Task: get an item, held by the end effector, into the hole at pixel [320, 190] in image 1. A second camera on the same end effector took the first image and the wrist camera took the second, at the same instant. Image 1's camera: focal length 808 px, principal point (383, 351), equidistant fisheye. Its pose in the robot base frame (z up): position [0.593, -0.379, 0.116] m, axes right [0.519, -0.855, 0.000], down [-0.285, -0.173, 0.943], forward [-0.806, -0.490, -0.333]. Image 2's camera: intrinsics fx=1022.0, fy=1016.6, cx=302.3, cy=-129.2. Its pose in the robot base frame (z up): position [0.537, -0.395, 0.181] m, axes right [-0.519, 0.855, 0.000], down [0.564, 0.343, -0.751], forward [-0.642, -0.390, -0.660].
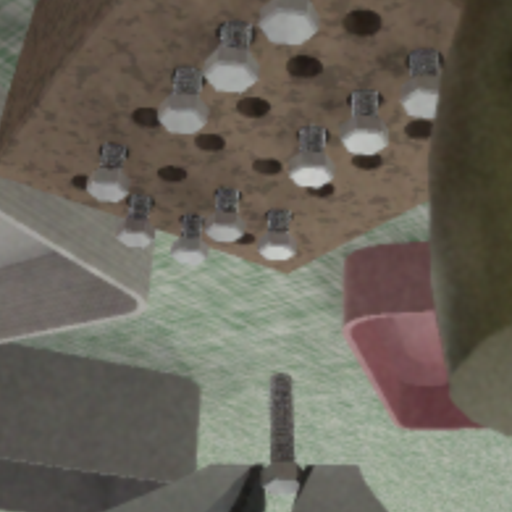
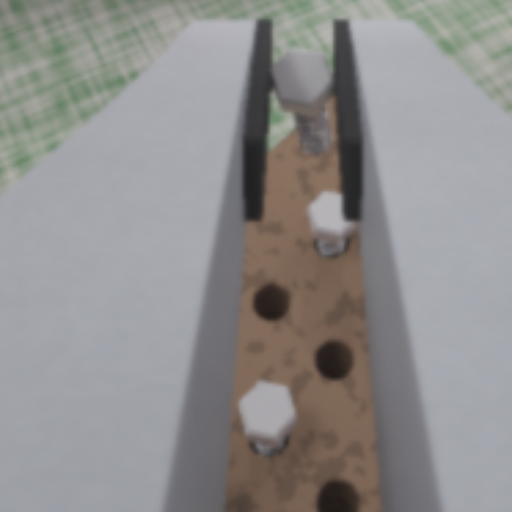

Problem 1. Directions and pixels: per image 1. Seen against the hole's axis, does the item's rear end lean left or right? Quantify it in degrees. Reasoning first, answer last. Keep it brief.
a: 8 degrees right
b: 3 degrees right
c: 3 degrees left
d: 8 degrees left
Tip at (281, 379)
10 mm back along its center line: (282, 431)
If it were straight, that would be at (278, 437)
The difference has a component of 3.4 px right
At about 6.19 px/mm, that's 3.4 / 6.19 = 0.5 mm
Its rear end leans asin(0.5 / 10) = 3° that way, so its tip points left
Final answer: b
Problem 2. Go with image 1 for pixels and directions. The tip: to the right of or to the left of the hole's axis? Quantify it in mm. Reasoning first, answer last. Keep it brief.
Tip at (281, 379), hole at (320, 190)
Gap along the axis ≈ 34.0 mm
Pushed straight in, it lands at (290, 200)
Its miss has a component of 30.0 px left
Scale that way ≈ 5.55 px/mm
Offset = 30.0 / 5.55 = 5.4 mm
Final answer: 5.4 mm left
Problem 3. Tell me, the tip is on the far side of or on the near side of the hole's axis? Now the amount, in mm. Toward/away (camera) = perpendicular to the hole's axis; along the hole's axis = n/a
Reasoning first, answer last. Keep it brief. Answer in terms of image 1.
Image 1: tip at (281, 379), hole at (320, 190)
Image 2: tip at (315, 139), hole at (271, 302)
Let g be the gap along the axis, d the offset away from image 1's camera, and s the offset to the right in image 1
s ≈ -5.4 mm
In image 1 it looks 31.3 mm out along the axis: 0.86 g + 0.51 d + 0.01 s = 31.3
In image 2 it looks 17.7 mm out along the axis: 0.43 g + 0.89 d + 0.16 s = 17.7
Solving: g = 33.8 mm, d = 4.5 mm
Final answer: 4.5 mm to the far side
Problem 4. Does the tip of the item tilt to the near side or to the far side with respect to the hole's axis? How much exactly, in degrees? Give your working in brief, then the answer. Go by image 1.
If it were straight, the item would be seen about 73° from end-on
It's seen about 57° from end-on
Its rear end leans 73 - 57 = 16° to the near side, so its tip points to the far side
Final answer: 16 degrees to the far side
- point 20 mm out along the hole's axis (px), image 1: (316, 292)
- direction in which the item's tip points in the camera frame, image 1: [-0.08, -0.82, 0.56]
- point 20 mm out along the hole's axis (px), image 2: (268, 227)
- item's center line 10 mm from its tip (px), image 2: (308, 109)
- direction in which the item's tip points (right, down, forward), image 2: [0.08, 0.55, 0.83]
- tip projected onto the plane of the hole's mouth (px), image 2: (313, 277)
